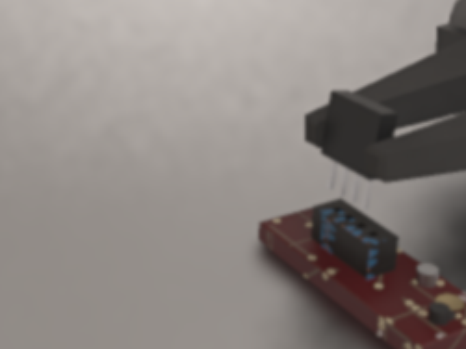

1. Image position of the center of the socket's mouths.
(354, 220)
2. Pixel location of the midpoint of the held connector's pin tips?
(346, 198)
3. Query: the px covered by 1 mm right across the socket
3.7
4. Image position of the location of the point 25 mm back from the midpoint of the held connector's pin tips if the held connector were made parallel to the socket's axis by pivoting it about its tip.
(353, 115)
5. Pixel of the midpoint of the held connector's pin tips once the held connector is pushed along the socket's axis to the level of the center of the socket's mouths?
(345, 213)
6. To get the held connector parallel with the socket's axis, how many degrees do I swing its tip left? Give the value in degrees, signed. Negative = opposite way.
-5
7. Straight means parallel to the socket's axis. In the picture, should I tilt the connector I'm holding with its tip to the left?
No
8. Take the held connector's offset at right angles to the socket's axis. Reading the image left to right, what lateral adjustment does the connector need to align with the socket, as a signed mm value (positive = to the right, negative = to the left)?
+2.7 mm
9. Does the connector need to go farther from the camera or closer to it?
Closer to the camera, by 3.8 mm.
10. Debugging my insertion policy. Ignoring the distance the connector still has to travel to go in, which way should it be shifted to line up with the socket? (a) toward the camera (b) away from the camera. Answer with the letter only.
a
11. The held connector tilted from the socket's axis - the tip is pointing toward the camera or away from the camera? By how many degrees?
Toward, 8°
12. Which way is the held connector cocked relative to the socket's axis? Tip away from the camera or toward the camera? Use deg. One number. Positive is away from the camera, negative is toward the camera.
-8
